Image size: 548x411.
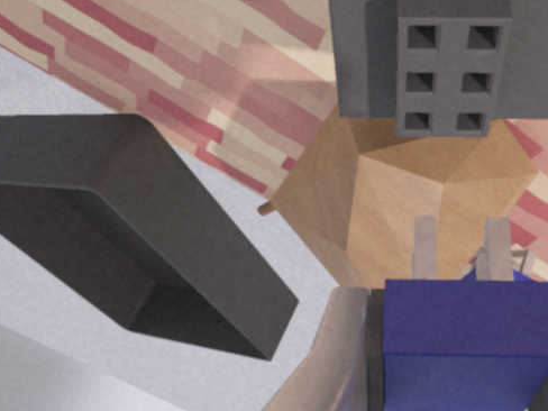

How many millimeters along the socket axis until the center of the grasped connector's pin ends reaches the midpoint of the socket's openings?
42.9 mm

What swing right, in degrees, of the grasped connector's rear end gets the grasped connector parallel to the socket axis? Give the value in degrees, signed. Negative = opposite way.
0

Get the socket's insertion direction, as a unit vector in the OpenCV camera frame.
[0.02, -0.89, 0.45]

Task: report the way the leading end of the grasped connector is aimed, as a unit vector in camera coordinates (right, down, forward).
[0.02, -0.89, 0.45]

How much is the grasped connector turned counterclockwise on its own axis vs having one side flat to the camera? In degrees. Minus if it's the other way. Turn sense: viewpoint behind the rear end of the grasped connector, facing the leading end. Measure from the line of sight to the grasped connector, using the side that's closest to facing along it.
-6

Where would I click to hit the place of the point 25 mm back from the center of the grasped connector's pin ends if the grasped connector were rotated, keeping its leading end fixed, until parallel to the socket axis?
(458, 386)

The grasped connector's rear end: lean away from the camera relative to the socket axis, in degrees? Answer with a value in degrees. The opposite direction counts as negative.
0

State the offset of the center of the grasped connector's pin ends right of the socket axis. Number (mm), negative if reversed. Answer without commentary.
0.2

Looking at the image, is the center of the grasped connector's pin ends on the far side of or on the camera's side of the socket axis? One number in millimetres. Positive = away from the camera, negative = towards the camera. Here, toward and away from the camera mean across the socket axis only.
0.1

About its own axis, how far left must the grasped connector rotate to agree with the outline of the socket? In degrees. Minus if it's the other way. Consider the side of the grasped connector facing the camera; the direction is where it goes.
0

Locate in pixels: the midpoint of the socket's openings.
(447, 85)

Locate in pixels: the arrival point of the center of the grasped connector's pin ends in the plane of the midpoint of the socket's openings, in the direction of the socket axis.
(448, 85)
